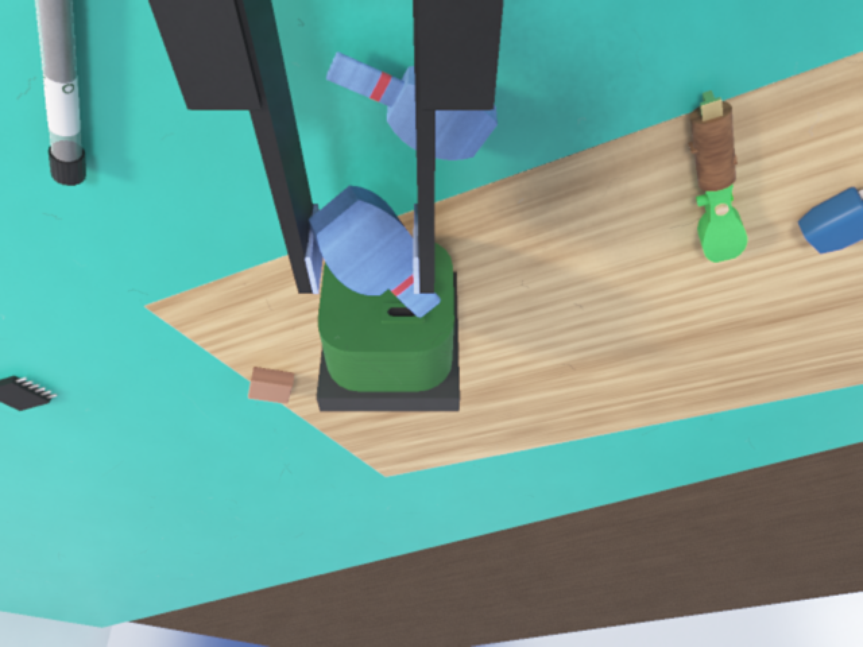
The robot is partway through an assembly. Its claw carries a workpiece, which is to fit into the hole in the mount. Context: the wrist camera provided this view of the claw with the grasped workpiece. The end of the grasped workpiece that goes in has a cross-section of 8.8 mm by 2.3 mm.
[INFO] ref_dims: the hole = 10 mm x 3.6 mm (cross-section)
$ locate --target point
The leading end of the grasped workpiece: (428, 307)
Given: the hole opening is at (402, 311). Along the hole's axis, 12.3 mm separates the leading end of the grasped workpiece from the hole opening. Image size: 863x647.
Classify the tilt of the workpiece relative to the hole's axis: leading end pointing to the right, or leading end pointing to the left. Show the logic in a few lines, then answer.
Leading end at (428, 307)
30 mm back along its center line: (372, 250)
If it were straight, that would be at (428, 239)
The difference has a component of 56.4 px to the left
At about 3.8 px/mm, that's 56.4 / 3.8 = 14.8 mm
Its tail end leans asin(14.8 / 30) = 30° that way, so its leading end points to the right
Answer: Right

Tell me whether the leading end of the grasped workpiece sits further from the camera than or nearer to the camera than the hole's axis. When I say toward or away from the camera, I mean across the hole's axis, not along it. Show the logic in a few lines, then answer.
Leading end at (428, 307), hole at (402, 311)
Gap along the axis ≈ 12.3 mm
Pushed straight in, it lands at (428, 330)
Its miss has a component of 19.9 px nearer to the camera
Scale that way ≈ 2.58 px/mm
Offset = 19.9 / 2.58 = 7.7 mm
Answer: Nearer

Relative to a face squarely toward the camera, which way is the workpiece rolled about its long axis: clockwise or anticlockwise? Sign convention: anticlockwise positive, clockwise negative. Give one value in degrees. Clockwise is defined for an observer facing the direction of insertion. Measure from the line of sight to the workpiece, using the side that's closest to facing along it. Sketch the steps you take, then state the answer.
Across its leading end, its midline runs from (418, 316) to (439, 299)
Square to the camera, that would run from (419, 317) to (438, 297)
So it's rolled about 8° clockwise
Answer: -8

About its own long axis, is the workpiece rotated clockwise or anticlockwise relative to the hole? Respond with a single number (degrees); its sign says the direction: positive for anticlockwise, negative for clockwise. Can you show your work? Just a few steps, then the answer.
Across its leading end, its midline runs from (418, 316) to (439, 299)
Matched to the hole, that would run from (417, 311) to (440, 303)
So it's rolled about 26° anticlockwise
Answer: 26

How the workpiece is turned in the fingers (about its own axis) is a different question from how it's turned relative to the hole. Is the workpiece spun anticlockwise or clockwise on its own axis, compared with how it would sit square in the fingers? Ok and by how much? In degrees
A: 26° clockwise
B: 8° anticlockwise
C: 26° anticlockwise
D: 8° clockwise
C
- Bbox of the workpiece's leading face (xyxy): [417, 298, 440, 316]
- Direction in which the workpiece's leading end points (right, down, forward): [0.49, 0.49, 0.72]
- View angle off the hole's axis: 36°
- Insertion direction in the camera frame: [0.00, 0.58, 0.82]
